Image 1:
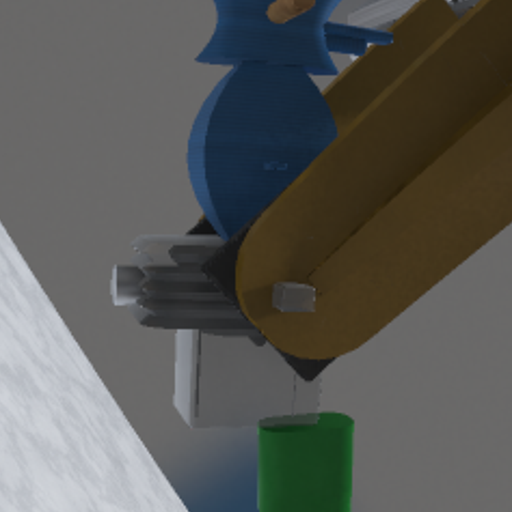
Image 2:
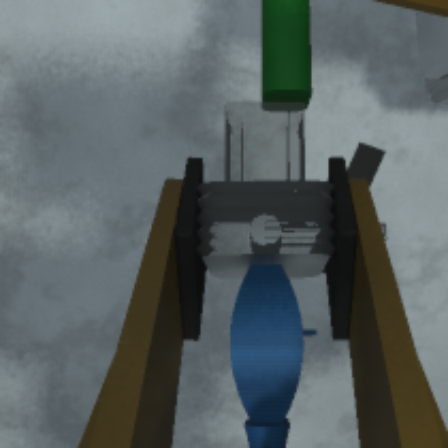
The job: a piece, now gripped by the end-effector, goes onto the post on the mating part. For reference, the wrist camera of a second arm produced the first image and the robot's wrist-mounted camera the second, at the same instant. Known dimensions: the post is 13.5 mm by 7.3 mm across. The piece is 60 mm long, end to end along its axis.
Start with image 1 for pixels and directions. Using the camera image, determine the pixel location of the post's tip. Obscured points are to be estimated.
(305,422)

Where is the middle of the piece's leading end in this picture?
(244,415)

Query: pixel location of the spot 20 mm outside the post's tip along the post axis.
(307,280)

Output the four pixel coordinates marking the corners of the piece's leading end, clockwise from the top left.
(172,405), (291,402), (319,426), (190,430)

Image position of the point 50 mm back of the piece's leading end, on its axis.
(269,53)

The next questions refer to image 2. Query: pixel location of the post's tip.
(286,101)

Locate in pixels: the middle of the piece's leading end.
(264,119)

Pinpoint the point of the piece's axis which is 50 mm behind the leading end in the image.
(267,432)

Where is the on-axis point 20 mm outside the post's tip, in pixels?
(287,231)

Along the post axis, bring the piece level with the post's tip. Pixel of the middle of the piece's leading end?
(264,114)

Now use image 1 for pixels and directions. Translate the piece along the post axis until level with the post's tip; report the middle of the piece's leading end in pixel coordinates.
(244,420)

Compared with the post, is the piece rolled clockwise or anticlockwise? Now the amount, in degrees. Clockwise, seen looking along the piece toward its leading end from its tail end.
Anticlockwise, 2 degrees

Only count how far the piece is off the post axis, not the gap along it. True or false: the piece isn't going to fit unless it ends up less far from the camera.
True

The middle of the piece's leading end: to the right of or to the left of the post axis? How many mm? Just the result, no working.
Left, 8.6 mm

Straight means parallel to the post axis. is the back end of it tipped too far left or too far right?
right

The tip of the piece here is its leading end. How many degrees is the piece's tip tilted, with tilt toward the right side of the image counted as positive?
-4°

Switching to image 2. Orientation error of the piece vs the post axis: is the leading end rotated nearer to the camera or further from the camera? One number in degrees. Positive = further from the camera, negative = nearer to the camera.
4
